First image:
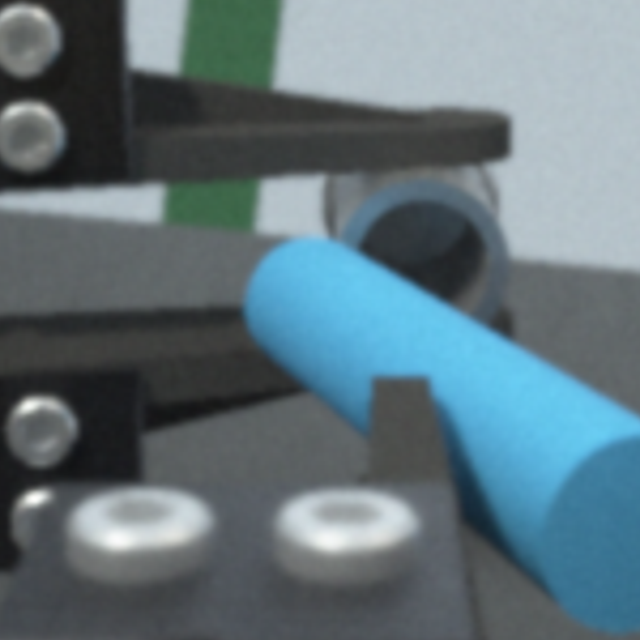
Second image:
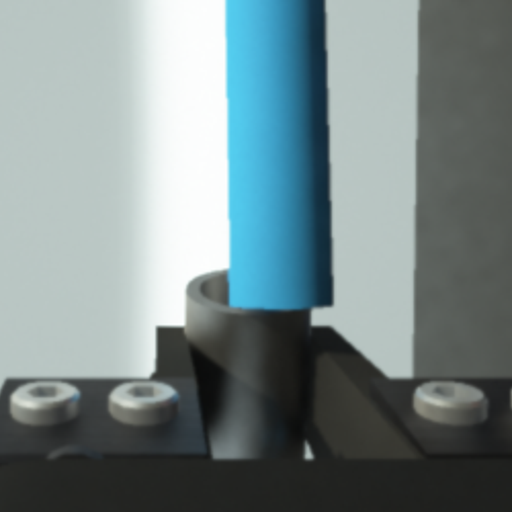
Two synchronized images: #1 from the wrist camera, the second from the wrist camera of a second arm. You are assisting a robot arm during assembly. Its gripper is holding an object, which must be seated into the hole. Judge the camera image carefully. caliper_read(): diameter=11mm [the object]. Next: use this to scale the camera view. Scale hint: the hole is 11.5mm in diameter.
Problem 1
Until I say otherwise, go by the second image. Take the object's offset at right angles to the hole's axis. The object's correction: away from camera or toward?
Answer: Away from the camera.

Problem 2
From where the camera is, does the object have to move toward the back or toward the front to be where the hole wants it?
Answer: back

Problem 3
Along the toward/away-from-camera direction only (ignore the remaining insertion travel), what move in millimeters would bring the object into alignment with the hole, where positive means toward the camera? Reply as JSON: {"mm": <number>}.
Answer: {"mm": -9}

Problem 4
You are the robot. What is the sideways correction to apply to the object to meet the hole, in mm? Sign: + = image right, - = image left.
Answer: -4 mm

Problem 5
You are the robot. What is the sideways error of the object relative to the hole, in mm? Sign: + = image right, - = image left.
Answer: +4 mm

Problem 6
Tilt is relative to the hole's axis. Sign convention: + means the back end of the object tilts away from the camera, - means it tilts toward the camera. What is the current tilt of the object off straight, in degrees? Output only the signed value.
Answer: +19

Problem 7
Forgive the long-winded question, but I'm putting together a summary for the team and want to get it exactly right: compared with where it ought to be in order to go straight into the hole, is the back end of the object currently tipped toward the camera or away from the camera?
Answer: Away

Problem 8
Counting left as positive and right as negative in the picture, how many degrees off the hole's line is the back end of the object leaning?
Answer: 3°

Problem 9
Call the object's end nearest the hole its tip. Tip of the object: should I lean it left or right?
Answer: Left.
